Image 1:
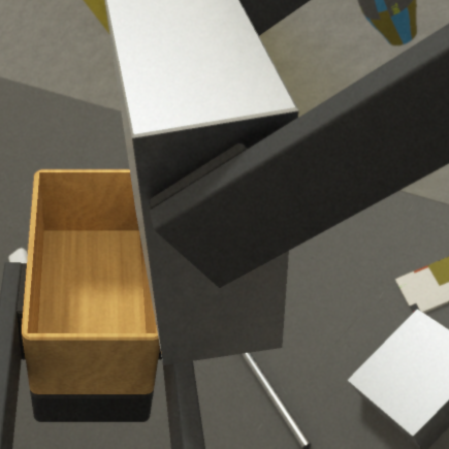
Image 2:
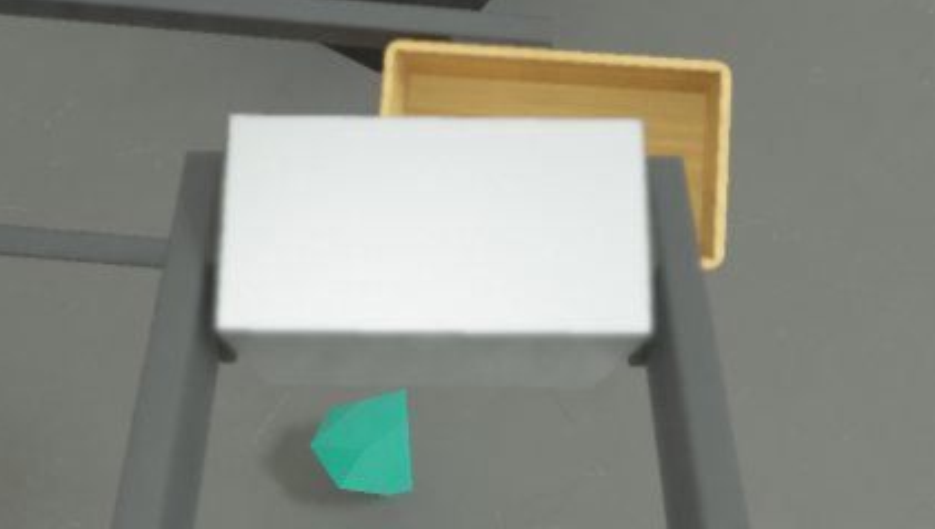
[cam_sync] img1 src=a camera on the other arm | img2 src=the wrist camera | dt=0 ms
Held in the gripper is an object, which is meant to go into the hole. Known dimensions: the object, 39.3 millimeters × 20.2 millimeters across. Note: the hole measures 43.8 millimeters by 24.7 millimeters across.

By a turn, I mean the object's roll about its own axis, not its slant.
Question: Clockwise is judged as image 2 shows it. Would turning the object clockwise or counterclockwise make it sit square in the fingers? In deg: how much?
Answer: 0 degrees

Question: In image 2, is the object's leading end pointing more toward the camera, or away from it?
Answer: Away

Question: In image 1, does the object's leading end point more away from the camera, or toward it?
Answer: Away
